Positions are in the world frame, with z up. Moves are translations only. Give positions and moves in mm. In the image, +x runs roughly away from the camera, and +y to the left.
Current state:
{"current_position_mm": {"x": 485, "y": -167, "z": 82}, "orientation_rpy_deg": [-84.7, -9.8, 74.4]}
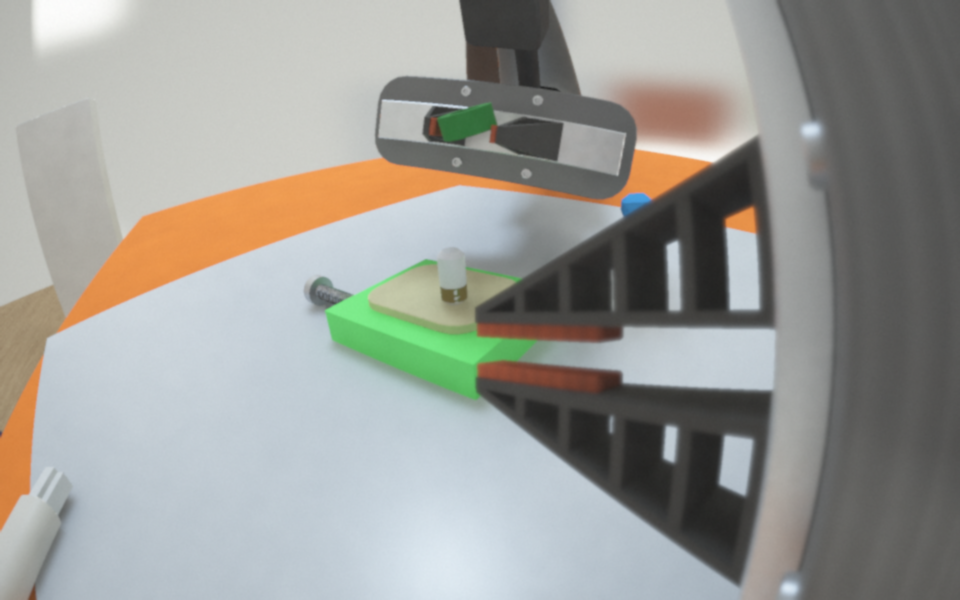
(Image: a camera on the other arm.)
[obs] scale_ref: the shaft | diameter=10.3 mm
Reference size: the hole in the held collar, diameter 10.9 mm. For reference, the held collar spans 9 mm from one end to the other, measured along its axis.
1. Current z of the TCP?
82 mm
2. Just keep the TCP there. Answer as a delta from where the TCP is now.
{"x": 0, "y": 0, "z": 0}
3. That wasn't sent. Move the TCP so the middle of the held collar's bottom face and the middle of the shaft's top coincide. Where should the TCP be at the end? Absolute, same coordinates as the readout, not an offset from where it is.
{"x": 473, "y": -157, "z": 41}
